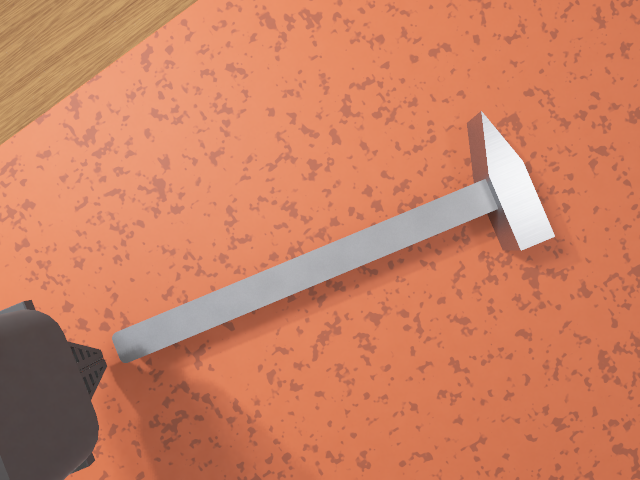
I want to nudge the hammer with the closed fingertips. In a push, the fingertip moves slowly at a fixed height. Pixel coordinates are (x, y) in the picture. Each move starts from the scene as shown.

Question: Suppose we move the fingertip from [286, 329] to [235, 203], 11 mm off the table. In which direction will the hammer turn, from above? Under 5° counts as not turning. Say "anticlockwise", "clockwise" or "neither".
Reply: clockwise

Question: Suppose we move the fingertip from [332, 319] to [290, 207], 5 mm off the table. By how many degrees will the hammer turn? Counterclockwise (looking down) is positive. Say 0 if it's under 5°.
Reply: -28

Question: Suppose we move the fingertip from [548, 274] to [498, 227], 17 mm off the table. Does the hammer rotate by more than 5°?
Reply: No

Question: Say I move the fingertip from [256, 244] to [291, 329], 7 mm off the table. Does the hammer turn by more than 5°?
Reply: Yes.

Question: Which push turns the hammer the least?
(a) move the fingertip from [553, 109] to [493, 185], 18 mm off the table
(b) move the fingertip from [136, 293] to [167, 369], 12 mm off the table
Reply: (a)

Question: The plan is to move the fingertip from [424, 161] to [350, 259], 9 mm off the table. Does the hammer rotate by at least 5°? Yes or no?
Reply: Yes

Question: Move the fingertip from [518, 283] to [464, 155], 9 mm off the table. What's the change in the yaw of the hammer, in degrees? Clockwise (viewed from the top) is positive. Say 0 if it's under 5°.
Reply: -31

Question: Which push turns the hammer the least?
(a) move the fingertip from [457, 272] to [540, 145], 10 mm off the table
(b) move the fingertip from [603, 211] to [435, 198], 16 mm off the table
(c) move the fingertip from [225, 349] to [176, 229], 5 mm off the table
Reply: (b)
